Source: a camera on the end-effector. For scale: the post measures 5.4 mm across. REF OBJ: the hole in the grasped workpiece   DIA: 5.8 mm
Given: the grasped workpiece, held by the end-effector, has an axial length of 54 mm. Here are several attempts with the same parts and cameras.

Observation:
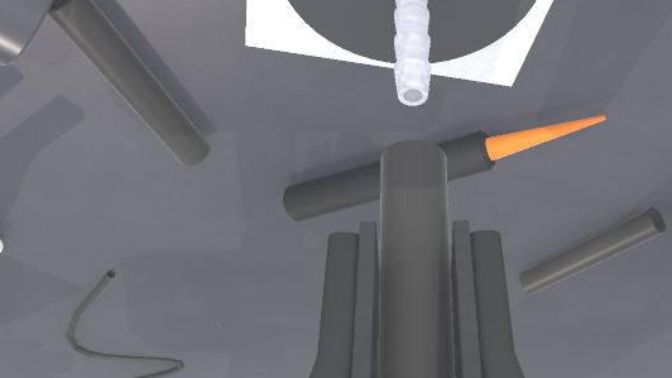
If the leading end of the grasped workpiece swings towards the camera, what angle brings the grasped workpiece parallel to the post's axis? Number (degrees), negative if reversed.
0.0

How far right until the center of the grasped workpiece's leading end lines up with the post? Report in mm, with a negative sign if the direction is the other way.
0.0

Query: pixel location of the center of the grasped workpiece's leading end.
[413, 158]

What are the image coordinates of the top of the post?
[412, 95]

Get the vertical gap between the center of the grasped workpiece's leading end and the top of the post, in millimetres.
10.8

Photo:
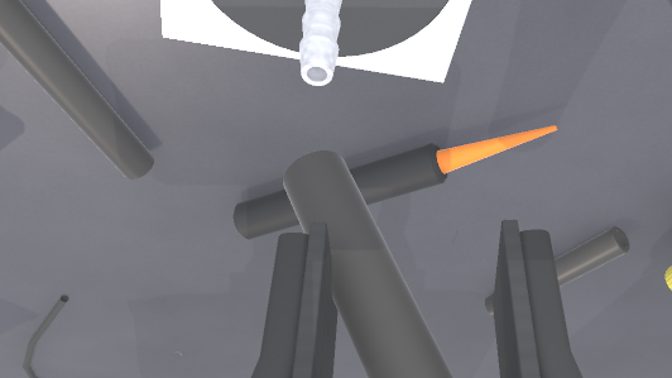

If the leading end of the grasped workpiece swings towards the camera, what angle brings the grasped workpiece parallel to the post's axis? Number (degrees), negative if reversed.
+4.7

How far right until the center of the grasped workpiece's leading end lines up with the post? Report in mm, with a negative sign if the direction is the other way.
-0.7

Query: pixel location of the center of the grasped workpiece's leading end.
[313, 172]

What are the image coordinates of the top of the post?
[316, 74]

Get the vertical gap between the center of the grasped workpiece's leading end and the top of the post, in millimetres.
11.5
